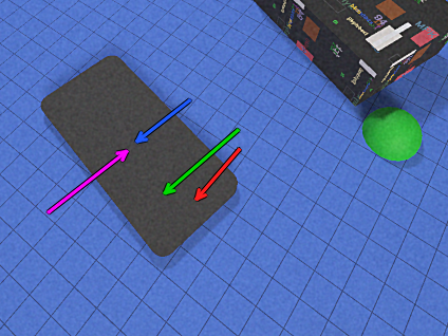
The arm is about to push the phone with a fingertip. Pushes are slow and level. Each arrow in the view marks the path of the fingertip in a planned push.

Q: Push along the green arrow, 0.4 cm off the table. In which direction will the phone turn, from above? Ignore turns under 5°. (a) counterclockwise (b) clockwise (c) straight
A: b
